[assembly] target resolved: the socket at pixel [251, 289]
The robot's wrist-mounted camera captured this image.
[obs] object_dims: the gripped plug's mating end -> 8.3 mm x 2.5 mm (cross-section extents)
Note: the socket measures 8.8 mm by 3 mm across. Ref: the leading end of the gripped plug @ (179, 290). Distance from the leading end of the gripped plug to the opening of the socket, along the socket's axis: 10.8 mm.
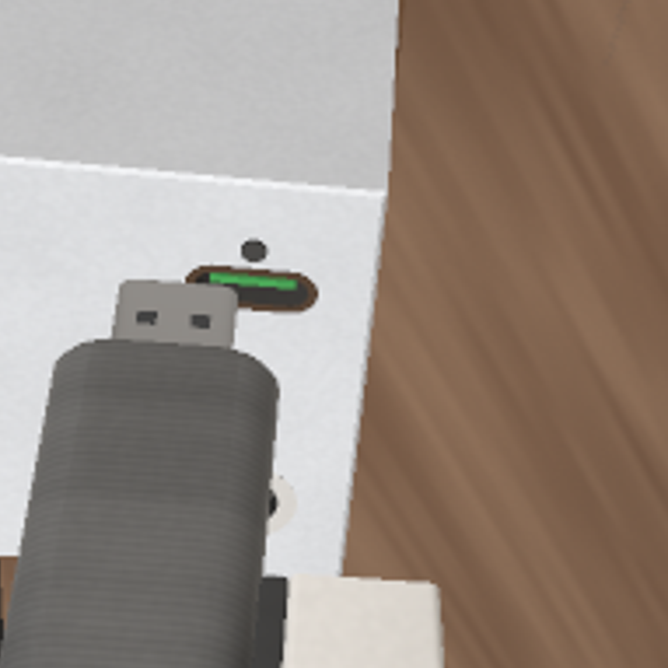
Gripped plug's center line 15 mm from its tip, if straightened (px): (149, 461)
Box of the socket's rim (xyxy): [194, 271, 308, 306]
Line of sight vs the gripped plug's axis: 54.1°
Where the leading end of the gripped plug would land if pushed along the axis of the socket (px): (197, 185)
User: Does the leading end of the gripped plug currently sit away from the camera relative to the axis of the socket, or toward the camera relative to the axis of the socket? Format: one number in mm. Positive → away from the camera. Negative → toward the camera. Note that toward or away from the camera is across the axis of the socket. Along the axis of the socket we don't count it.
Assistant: -10
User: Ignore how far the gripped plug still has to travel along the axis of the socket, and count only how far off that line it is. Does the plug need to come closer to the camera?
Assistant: No.
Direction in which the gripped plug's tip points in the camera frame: [0.04, -0.72, 0.70]
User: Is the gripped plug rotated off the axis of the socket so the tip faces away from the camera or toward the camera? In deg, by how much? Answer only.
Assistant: Toward, 8.0°
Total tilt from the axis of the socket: 8.1°
